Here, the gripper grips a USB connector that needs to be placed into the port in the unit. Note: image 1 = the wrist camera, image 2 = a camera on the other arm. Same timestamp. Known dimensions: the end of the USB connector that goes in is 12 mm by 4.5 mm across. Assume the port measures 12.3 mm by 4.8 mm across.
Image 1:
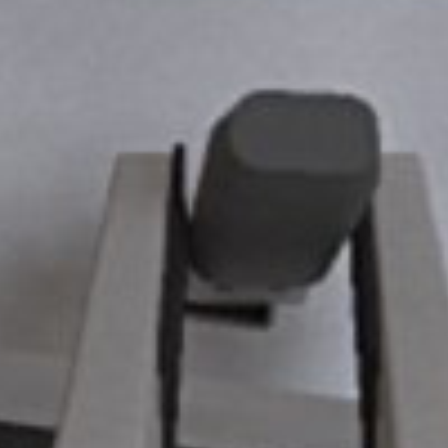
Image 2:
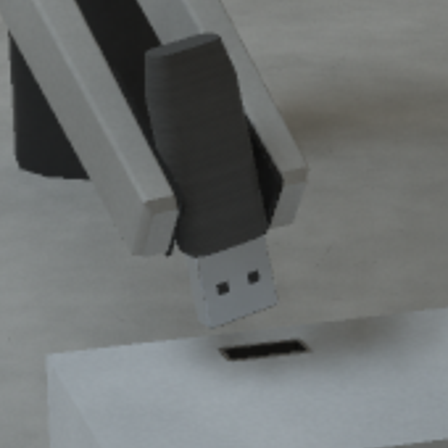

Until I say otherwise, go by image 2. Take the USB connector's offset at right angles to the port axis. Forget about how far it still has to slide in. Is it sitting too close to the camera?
Yes
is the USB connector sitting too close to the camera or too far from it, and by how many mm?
too close to the camera, 1.2 mm
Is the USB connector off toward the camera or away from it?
toward
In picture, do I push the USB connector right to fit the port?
Yes
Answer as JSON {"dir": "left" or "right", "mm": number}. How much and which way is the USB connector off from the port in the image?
{"dir": "left", "mm": 3.9}
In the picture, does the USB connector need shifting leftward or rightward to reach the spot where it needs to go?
It needs shifting rightward.
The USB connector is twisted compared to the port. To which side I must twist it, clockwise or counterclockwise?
Clockwise
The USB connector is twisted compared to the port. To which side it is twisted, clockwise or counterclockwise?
Counterclockwise
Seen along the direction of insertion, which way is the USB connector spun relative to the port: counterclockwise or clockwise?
It's spun counterclockwise.
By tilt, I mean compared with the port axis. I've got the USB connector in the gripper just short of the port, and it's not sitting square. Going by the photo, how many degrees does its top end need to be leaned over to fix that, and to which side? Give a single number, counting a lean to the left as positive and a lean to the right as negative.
-10°
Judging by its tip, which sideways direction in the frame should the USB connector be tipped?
Left
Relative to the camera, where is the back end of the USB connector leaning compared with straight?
Toward the camera
